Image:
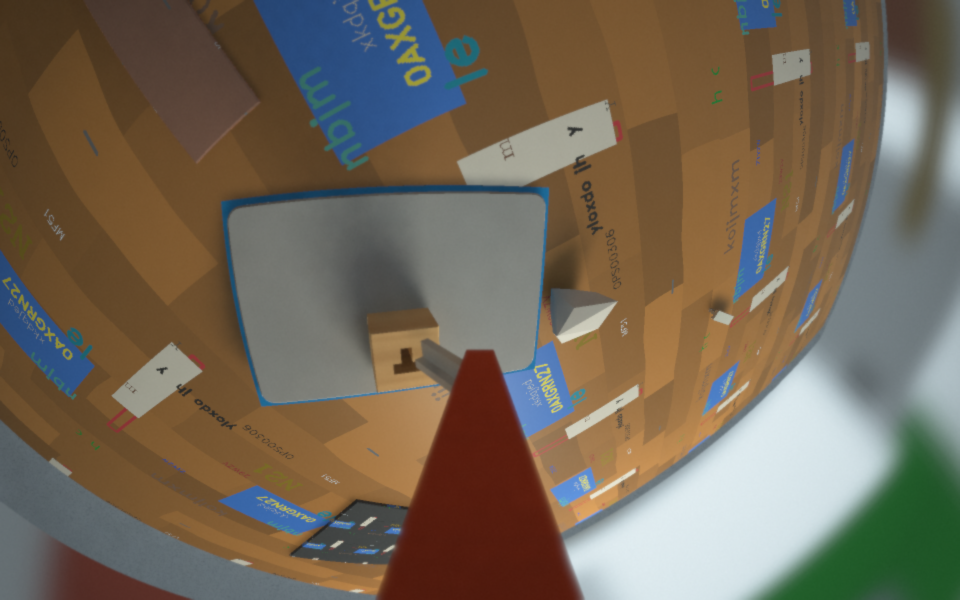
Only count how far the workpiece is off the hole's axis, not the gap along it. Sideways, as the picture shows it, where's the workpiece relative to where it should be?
Too far right
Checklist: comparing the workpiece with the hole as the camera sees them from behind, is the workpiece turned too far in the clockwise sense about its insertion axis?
No
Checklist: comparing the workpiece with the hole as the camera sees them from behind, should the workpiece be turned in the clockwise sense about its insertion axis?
Yes
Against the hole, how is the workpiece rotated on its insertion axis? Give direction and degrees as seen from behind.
Anticlockwise 4°
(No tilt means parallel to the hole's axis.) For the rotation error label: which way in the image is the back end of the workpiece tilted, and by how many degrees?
Right, 20°
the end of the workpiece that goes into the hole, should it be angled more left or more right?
right
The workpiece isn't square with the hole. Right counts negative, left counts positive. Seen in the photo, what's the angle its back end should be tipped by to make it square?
20°
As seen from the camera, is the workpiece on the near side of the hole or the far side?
near
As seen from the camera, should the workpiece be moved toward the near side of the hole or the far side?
far
